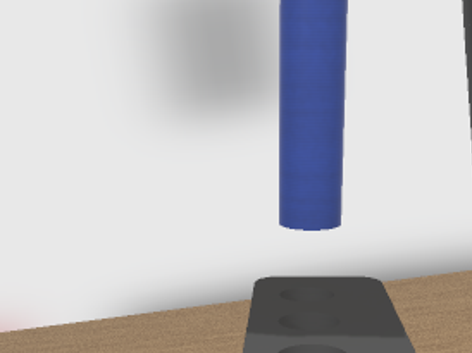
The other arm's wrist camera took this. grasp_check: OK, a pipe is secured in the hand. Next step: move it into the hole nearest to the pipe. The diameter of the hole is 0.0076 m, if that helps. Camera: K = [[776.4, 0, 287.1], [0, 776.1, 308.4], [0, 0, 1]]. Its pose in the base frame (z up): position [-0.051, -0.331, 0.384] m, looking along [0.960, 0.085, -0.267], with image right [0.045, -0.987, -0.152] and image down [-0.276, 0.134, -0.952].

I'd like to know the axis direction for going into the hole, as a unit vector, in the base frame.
[0.00, 0.15, -0.99]

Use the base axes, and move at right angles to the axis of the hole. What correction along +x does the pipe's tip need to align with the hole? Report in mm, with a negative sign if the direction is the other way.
0.1

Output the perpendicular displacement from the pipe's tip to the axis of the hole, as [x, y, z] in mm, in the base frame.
[0.1, 0.0, 0.0]

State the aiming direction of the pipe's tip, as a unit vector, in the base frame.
[0.05, 0.16, -0.99]

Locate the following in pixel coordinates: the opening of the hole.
[309, 321]

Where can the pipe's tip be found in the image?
[310, 223]

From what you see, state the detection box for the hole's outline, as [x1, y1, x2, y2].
[278, 312, 340, 330]

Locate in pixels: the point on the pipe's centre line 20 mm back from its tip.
[313, 43]

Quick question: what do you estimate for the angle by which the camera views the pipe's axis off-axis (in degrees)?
77°

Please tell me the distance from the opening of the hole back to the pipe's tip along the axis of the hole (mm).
12.1 mm

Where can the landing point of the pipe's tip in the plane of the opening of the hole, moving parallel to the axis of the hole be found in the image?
[309, 321]

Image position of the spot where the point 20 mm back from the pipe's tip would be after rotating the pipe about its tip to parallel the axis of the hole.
[311, 43]
